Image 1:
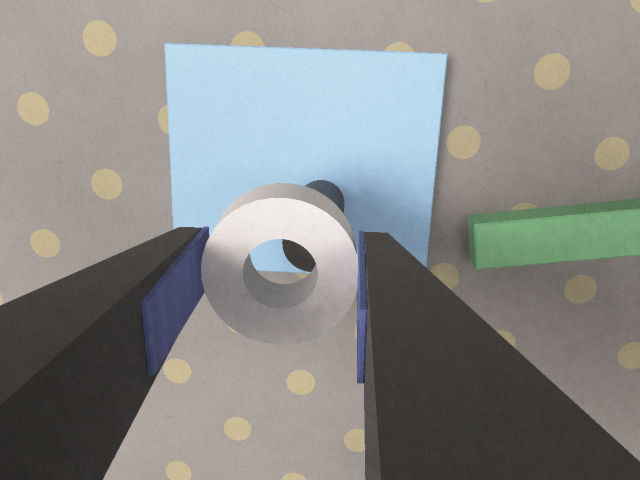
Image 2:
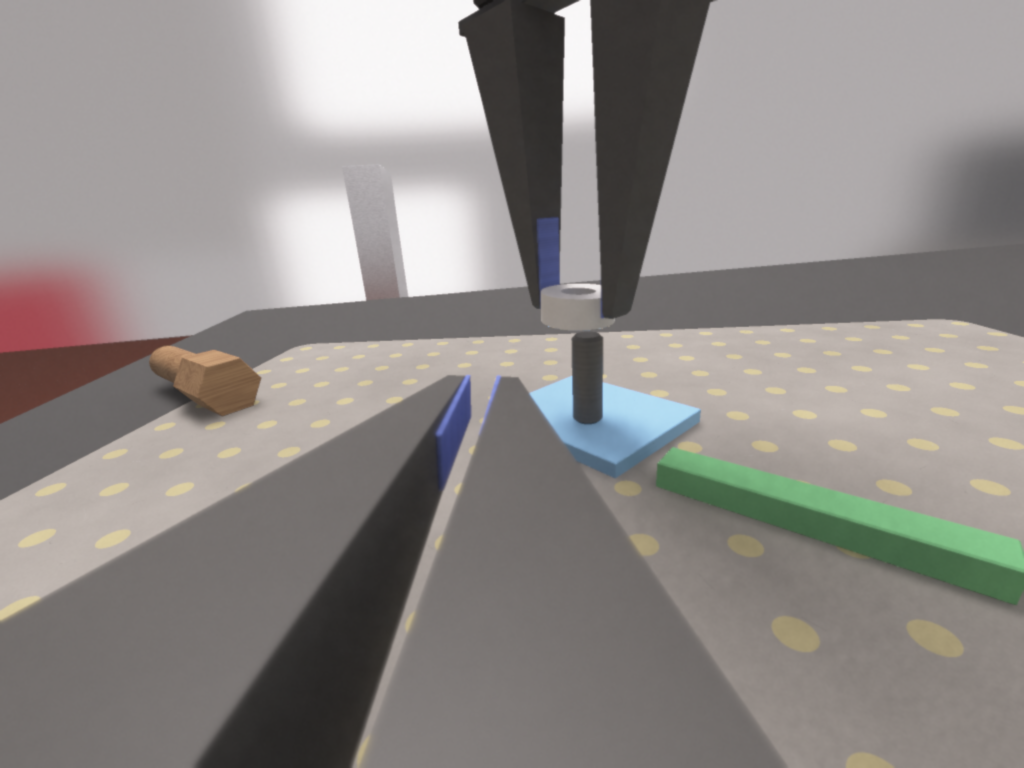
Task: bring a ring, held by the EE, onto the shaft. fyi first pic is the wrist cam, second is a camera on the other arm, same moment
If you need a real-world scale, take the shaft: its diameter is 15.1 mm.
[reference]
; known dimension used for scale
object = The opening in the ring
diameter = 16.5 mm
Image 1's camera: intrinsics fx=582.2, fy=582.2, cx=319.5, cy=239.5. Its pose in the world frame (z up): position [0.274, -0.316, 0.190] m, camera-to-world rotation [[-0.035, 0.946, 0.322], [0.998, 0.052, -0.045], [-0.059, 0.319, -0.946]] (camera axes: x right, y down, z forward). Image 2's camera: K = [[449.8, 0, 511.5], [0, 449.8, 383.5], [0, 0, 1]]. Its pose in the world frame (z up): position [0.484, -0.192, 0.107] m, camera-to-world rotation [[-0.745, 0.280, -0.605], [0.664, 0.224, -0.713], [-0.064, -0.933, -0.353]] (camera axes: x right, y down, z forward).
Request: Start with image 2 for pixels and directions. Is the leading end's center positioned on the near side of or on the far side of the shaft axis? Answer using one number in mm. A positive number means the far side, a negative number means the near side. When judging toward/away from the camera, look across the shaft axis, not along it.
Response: 4.2
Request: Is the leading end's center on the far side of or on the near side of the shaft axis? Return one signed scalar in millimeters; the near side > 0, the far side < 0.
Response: -4.2
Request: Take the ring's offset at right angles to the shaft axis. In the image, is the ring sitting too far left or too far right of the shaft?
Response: Left
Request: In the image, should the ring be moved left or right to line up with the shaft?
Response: Right
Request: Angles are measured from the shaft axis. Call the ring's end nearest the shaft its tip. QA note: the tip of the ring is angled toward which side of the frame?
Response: Left
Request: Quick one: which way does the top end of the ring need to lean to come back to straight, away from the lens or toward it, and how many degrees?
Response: Away from the lens, 2°
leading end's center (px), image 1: (284, 252)
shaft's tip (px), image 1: (311, 246)
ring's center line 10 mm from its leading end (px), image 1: (281, 267)
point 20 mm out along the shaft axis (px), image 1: (304, 276)
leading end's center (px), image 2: (577, 320)
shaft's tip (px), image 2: (587, 334)
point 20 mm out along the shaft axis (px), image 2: (587, 292)
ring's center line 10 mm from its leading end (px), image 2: (578, 299)
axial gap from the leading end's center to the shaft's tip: 6.0 mm
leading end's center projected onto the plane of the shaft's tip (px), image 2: (577, 332)
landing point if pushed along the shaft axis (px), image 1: (286, 244)
